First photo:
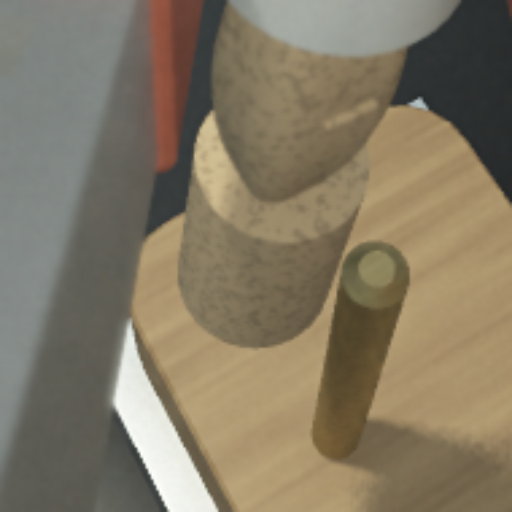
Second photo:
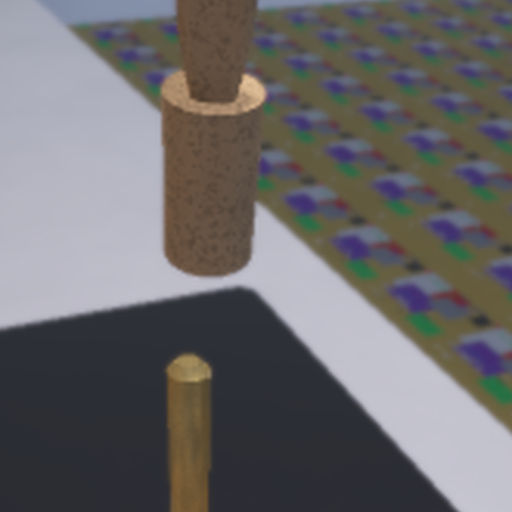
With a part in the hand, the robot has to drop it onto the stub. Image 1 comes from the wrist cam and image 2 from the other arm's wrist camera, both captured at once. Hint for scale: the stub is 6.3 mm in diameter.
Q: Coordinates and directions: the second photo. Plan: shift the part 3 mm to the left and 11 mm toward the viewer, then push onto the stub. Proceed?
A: No. Swing the part's back end 7° away from the viewer, pivoting on its lower end. Then make that move, and push it straight on.
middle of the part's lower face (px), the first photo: [253, 274]
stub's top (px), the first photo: [377, 269]
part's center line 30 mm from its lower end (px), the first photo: [299, 92]
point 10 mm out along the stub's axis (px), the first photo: [386, 230]
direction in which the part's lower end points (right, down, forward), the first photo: [-0.14, 0.60, 0.78]
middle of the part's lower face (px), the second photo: [207, 253]
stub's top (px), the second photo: [188, 360]
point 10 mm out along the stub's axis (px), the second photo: [188, 291]
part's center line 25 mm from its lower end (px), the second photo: [215, 47]
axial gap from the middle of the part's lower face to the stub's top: 10 mm
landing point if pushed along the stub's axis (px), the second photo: [206, 320]
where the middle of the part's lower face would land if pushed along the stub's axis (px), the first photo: [252, 311]
